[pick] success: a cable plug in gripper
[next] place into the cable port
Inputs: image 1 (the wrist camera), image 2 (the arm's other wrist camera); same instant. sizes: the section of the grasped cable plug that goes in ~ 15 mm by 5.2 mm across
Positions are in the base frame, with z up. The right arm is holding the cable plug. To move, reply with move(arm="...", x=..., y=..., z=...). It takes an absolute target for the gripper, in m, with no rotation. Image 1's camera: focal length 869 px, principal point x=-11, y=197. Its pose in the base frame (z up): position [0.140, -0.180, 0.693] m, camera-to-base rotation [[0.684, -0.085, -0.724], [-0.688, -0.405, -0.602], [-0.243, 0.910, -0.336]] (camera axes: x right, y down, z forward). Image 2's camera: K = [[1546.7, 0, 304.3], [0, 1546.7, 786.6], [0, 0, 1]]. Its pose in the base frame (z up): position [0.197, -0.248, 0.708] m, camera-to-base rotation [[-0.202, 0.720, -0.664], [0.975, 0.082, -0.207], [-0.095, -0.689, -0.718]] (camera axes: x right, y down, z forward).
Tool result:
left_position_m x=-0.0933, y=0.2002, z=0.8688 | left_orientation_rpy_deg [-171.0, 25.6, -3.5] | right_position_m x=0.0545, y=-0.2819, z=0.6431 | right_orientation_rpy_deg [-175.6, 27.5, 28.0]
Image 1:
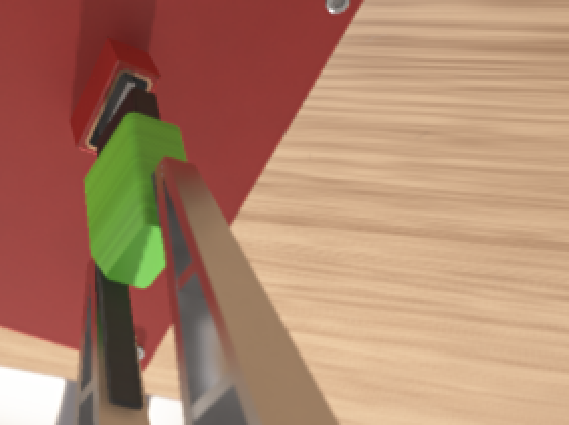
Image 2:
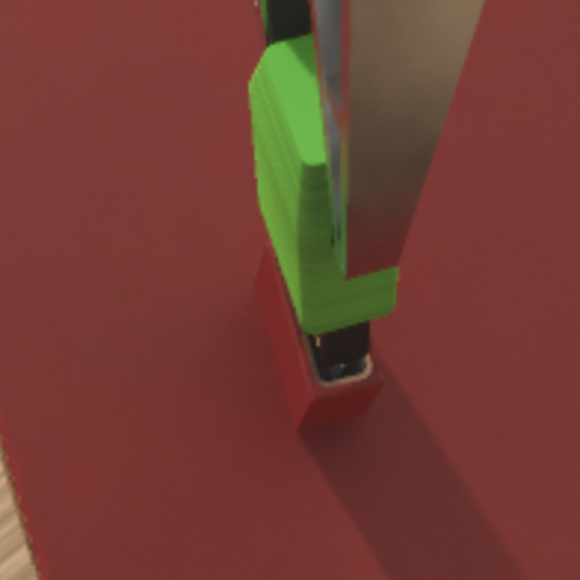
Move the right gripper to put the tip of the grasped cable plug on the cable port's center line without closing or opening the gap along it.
move(arm="right", x=0.0539, y=-0.2816, z=0.6435)
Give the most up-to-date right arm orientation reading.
[-175.6, 27.5, 28.0]
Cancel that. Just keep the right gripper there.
move(arm="right", x=0.0545, y=-0.2819, z=0.6431)
